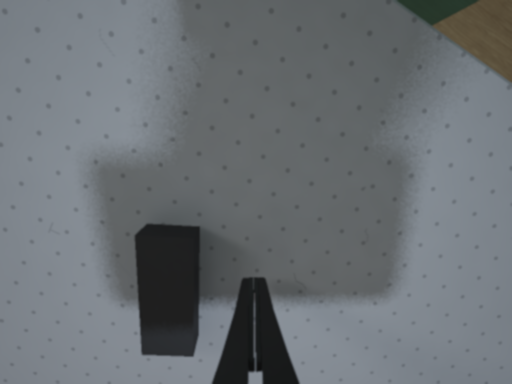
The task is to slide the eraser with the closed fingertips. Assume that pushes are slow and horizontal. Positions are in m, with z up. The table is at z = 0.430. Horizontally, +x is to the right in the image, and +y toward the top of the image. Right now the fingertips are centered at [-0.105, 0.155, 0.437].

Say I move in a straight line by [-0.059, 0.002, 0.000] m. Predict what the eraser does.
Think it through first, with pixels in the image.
The push goes from [253, 281] to [123, 278].
In the image, it goes mostly left.
The center of mass is at [170, 291].
The push's line passes above the center of mass.
Pushing left, above the center of mass, turns it counterclockwise.
Answer: It slides, and turns counterclockwise by about 50° (seen from above).

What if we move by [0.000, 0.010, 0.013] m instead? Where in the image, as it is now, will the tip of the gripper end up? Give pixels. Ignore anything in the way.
[254, 278]
